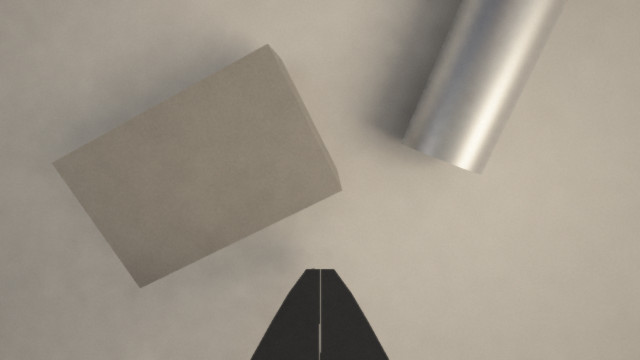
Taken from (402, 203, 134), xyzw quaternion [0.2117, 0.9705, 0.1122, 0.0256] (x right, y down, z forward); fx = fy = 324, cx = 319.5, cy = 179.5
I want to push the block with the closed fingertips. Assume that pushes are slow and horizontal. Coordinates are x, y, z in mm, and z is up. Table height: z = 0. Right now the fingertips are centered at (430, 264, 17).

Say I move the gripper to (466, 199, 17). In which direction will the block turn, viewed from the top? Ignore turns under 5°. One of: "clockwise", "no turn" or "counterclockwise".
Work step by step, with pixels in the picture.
The push goes from (320, 276) to (159, 169).
In the picture, it goes mostly left.
The center of mass is at (215, 166).
The push's line passes below the center of mass.
Pushing left, below the center of mass, turns it clockwise.
Answer: clockwise
